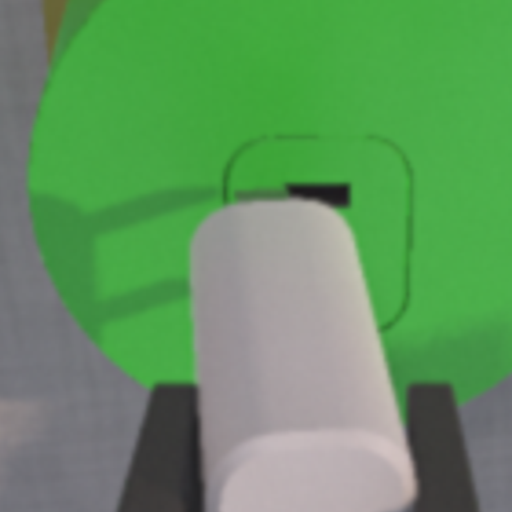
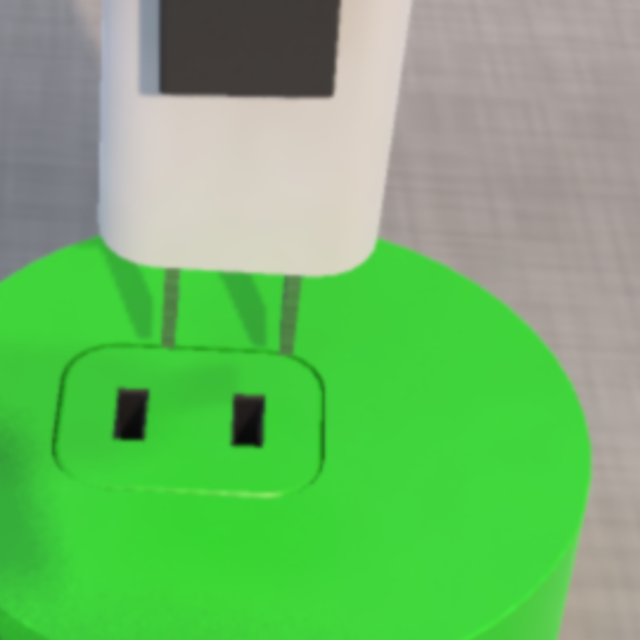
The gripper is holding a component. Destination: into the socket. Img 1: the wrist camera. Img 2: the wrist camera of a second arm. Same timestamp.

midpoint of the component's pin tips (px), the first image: [262, 240]
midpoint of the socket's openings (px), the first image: [318, 240]
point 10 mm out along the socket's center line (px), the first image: [320, 280]
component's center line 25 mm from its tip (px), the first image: [278, 345]
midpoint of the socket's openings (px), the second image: [189, 417]
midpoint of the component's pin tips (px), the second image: [227, 333]
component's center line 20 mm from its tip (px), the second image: [238, 196]
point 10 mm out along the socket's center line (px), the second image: [191, 348]
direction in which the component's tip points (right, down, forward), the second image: [0.05, 0.66, 0.75]
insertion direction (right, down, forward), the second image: [0.06, 0.72, 0.70]
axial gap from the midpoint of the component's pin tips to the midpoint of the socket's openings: 6.3 mm
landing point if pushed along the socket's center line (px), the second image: [225, 375]
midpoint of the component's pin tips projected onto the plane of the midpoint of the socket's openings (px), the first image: [262, 216]
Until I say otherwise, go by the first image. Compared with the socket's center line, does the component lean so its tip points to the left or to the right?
left
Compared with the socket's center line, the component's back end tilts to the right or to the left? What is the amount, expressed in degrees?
4.1° right
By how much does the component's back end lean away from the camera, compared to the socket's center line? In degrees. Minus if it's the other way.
-1.2
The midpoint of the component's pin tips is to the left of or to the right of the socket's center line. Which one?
left
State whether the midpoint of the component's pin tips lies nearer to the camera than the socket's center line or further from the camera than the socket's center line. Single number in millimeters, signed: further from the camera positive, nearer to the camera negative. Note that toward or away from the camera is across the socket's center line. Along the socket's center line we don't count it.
-3.7
